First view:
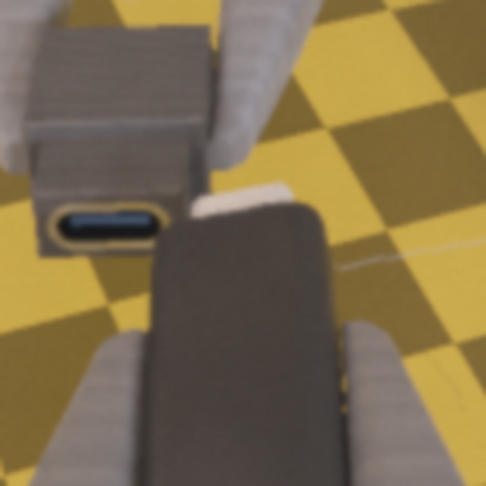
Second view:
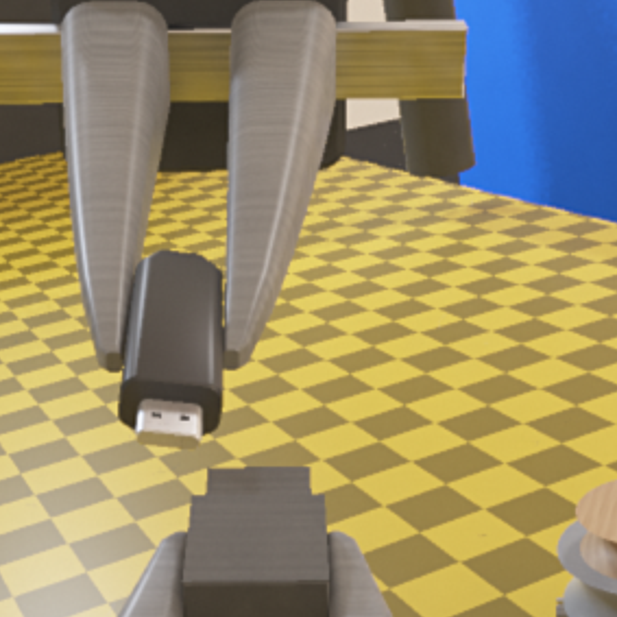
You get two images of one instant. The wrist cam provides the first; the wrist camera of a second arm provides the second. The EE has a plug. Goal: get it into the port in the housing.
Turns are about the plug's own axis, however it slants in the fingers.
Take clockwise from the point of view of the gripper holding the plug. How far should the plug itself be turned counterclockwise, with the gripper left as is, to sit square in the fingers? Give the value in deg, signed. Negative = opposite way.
-9
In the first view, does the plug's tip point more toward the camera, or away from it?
away
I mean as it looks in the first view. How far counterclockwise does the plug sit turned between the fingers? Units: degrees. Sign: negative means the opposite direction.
9
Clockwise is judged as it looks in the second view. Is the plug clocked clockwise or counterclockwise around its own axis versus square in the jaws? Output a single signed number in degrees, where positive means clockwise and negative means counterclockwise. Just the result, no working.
9
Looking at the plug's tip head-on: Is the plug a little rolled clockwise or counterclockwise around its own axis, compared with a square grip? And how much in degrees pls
clockwise, 9°
